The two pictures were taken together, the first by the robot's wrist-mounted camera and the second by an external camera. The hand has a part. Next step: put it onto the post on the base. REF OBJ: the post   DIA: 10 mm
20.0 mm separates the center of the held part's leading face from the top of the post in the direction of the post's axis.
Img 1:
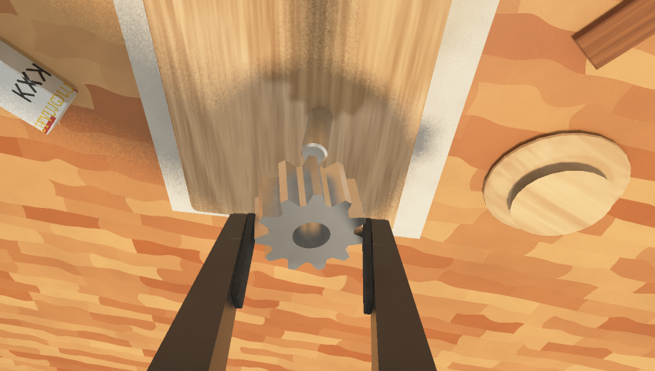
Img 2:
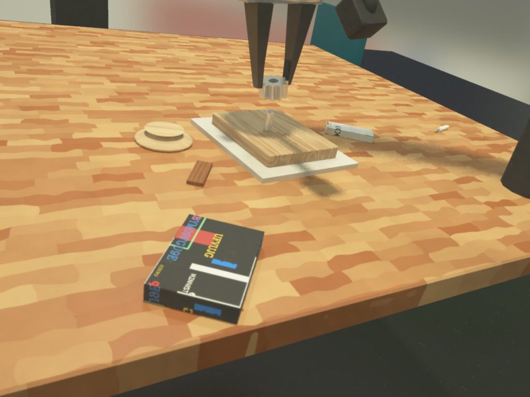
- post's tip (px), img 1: (313, 155)
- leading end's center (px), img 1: (306, 196)
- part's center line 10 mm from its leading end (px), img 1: (309, 217)
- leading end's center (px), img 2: (272, 94)
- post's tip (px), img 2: (270, 111)
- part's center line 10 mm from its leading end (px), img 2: (273, 87)
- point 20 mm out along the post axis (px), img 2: (273, 95)
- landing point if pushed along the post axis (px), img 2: (270, 110)
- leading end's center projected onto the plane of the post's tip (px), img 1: (313, 157)
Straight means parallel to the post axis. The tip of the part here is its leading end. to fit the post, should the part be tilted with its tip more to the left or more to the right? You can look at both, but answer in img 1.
right
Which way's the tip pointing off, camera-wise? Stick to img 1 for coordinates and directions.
Away from the camera.
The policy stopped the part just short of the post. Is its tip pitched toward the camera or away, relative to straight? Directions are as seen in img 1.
Its tip is pitched away from the camera.
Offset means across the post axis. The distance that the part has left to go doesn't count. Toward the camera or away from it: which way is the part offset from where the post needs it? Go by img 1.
Away
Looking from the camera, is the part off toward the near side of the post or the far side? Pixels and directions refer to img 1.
Far side
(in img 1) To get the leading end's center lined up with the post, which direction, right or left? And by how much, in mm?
0.2 mm left
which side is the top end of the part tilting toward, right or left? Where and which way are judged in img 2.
left
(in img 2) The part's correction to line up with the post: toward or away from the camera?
Toward
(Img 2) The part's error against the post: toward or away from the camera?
Away
